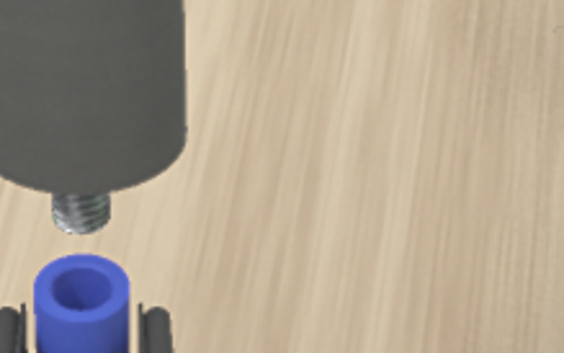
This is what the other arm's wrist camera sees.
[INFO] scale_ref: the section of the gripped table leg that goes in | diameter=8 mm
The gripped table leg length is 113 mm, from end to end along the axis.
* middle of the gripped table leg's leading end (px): x=81, y=217
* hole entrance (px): x=81, y=286
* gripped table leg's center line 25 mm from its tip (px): x=79, y=51
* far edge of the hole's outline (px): x=81, y=265
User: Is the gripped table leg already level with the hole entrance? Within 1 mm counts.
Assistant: no
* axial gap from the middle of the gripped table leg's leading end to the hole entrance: 12 mm
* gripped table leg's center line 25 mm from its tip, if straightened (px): x=79, y=52
